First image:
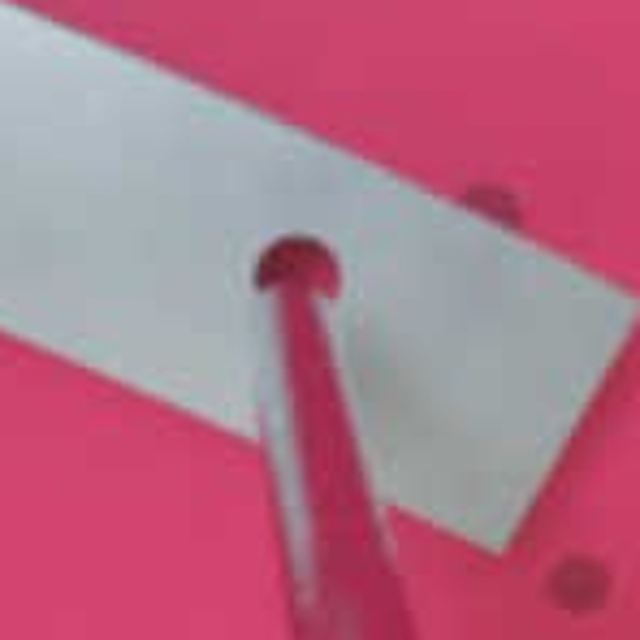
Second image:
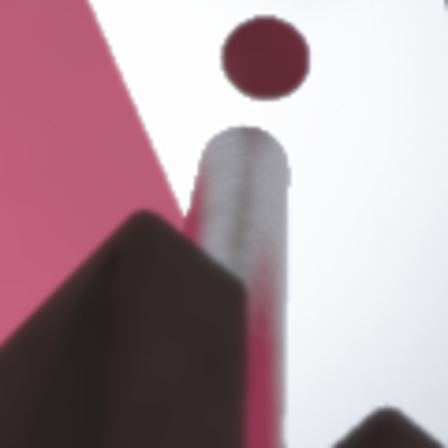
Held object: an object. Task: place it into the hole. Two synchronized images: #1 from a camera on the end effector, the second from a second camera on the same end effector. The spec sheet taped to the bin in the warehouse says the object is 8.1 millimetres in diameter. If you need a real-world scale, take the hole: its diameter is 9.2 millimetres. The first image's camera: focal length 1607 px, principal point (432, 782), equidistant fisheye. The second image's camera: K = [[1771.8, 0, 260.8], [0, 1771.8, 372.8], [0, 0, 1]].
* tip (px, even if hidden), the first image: (287, 319)
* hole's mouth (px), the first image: (297, 277)
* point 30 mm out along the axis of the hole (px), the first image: (282, 349)
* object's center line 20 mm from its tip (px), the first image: (307, 418)
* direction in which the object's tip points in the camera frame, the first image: [-0.16, -0.64, 0.75]
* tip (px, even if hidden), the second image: (244, 167)
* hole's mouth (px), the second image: (265, 59)
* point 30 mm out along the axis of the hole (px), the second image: (249, 195)
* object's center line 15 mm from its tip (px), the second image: (239, 210)
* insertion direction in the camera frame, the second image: [0.05, -0.53, 0.85]
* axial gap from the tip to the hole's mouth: 23 mm
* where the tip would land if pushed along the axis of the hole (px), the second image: (257, 65)
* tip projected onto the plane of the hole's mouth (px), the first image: (298, 268)
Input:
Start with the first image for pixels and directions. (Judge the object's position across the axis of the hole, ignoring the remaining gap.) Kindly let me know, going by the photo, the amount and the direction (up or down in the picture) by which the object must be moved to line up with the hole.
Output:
Down, 1 mm
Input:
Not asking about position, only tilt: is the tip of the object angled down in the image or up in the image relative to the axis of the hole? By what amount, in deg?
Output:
10° up
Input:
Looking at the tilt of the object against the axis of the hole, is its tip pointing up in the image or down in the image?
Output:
up
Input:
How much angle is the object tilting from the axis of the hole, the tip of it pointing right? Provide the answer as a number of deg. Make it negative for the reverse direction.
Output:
-7
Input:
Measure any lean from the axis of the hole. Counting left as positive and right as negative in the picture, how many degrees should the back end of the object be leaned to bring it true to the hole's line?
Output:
7°
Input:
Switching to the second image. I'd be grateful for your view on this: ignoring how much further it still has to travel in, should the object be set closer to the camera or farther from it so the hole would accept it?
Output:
closer
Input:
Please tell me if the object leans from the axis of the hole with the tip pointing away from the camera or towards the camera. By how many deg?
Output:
12° away
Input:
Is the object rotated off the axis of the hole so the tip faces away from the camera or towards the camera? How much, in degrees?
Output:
12° away
